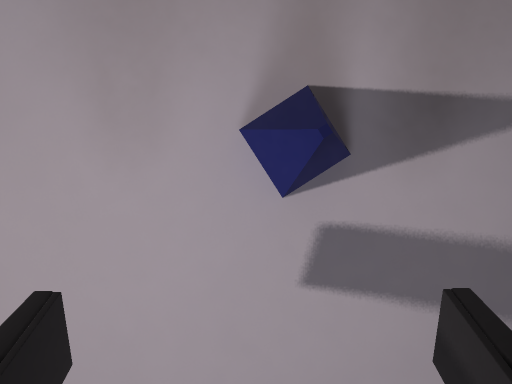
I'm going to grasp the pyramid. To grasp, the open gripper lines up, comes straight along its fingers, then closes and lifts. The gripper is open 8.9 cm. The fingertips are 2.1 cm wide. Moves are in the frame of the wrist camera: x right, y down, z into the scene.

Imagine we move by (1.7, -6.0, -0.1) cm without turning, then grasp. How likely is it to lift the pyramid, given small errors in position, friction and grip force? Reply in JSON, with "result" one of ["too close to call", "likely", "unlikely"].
{"result": "unlikely"}

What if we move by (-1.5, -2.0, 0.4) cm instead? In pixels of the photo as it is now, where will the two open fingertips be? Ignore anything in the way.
(14, 243) and (372, 241)

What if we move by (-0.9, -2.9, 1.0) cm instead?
(49, 208) and (389, 206)
